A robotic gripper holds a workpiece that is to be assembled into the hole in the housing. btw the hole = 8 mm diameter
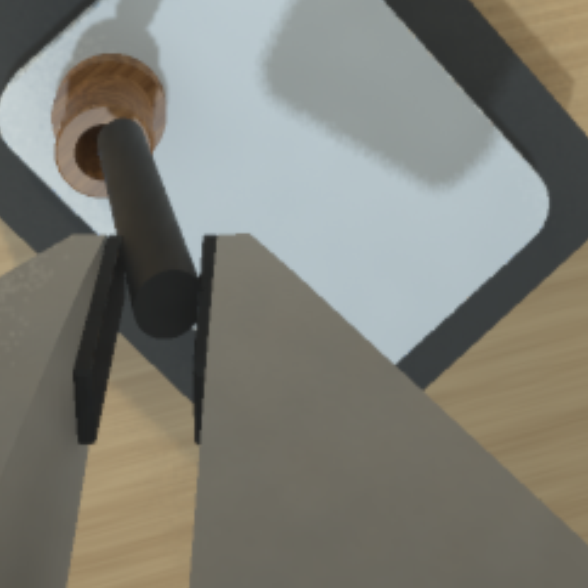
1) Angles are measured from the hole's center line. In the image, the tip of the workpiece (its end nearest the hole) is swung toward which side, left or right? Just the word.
left
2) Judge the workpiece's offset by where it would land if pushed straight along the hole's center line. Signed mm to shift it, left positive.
2.0 mm
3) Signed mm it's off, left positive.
-2.0 mm
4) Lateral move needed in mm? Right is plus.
-2.0 mm
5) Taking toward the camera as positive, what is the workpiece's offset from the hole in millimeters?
4.5 mm
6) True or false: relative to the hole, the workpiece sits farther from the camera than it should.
False
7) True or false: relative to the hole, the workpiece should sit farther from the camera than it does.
True
